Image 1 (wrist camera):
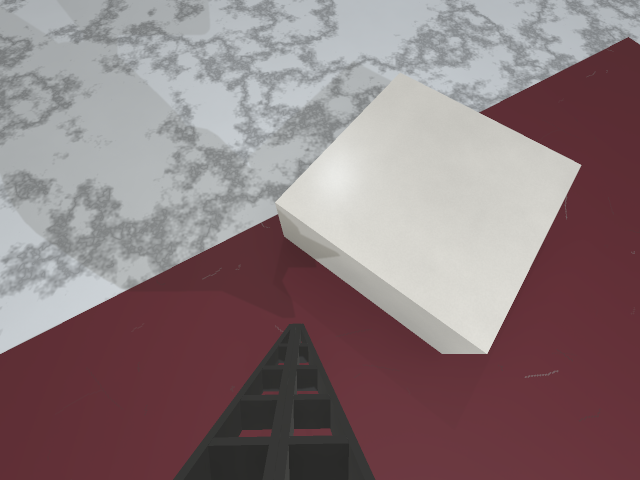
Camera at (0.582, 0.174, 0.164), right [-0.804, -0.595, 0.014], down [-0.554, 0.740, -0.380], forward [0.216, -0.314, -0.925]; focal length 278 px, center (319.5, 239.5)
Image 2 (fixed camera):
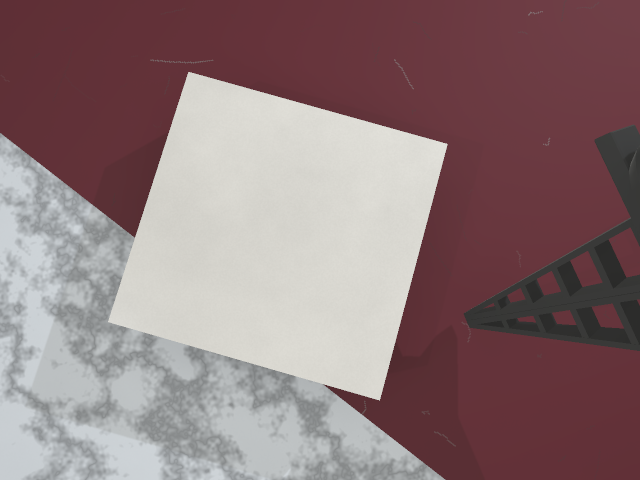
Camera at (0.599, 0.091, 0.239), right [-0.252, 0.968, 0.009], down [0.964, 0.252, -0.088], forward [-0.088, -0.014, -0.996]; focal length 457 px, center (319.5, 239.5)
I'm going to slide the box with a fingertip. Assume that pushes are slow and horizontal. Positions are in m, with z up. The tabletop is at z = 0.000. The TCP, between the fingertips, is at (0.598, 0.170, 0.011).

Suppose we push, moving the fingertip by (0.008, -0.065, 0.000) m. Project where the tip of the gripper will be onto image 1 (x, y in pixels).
(353, 230)

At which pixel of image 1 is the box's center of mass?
(419, 203)

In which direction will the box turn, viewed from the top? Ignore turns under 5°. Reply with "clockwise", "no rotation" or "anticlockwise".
clockwise

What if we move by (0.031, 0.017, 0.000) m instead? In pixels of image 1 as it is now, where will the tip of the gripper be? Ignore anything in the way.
(230, 320)
